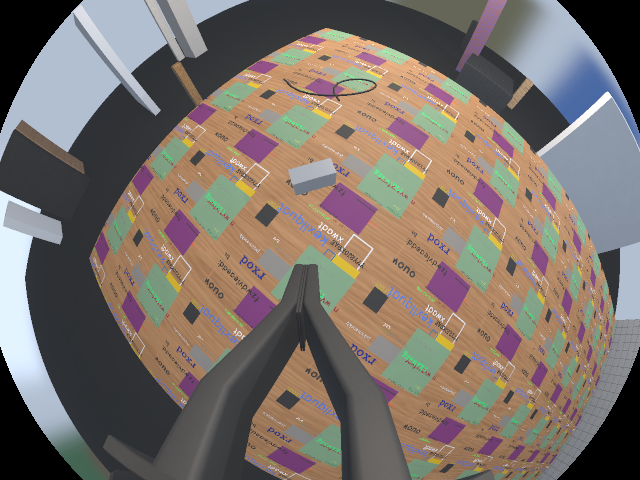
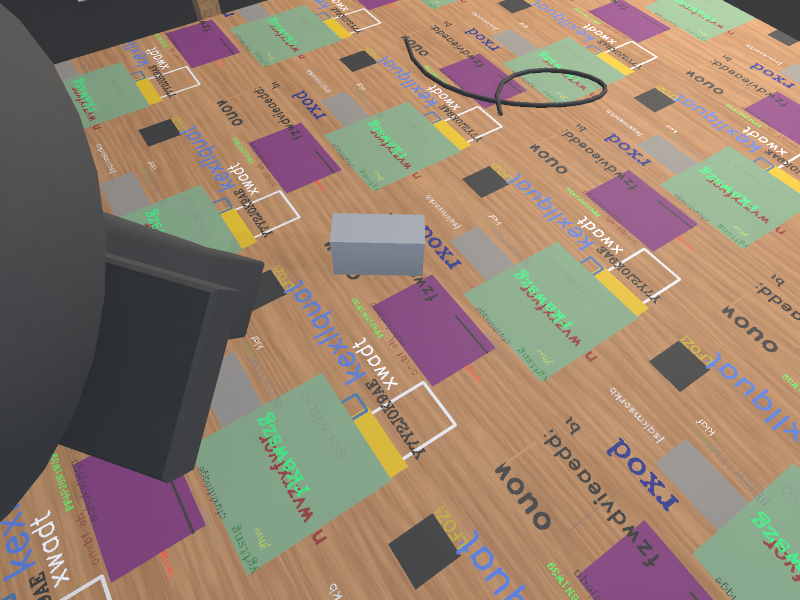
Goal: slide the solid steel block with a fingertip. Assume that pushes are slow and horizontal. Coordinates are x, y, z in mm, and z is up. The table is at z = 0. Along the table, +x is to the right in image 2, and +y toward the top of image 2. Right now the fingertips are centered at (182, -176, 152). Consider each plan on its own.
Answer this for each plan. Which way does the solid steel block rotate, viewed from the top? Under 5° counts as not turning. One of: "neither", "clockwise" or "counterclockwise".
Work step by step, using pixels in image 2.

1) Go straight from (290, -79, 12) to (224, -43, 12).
Center of mass: (378, 245)
Path: (492, 298) to (384, 251)
The line of the push goes through the center of mass.
The fingertip meets that side 39° from head-on, so it slides along it, and the force ends up right of the center of mass.
That turns it counterclockwise.
Answer: counterclockwise

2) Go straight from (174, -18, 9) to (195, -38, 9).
Center of mass: (378, 245)
Path: (312, 224) to (342, 248)
Looking along the push, its line passes 15 mm right of the center of mass.
Pushing on the right turns it counterclockwise.
Answer: counterclockwise
